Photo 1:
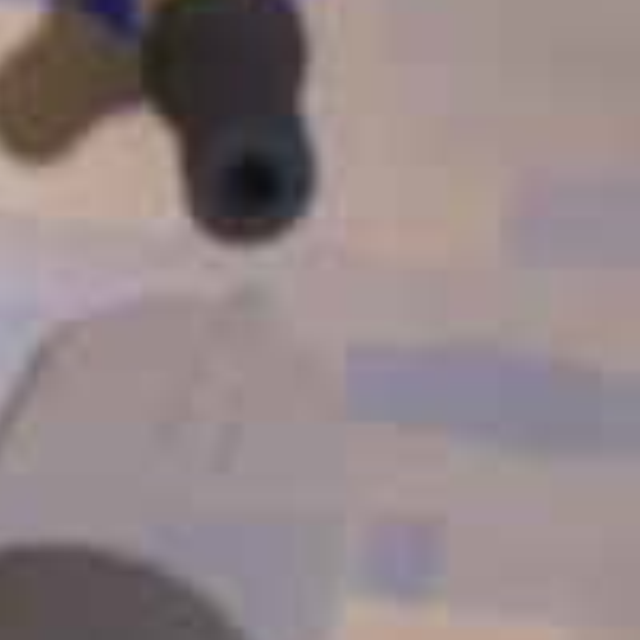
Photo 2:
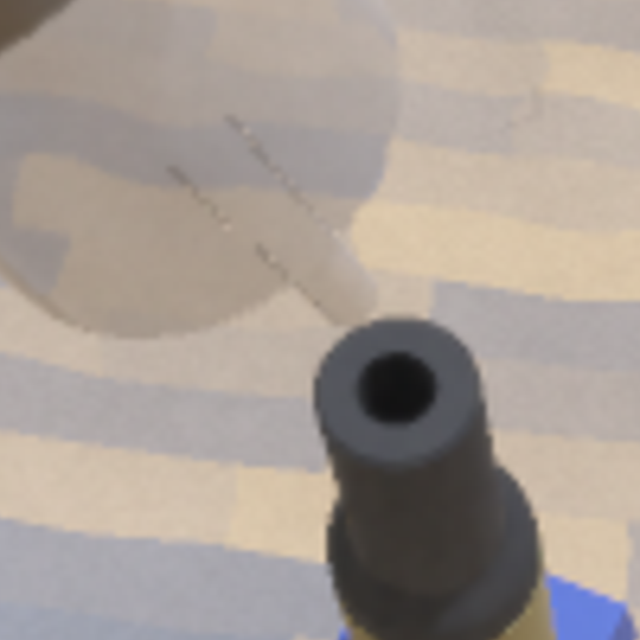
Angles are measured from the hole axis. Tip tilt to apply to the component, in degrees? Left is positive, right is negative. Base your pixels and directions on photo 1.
+15°
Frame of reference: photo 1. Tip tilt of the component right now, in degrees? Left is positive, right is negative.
-15°
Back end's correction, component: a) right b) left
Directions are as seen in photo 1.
a
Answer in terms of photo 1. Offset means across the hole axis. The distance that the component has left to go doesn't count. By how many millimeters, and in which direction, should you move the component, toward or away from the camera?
1 mm toward the camera
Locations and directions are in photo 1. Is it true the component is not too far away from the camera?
No
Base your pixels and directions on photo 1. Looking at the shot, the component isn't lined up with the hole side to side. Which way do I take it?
Right
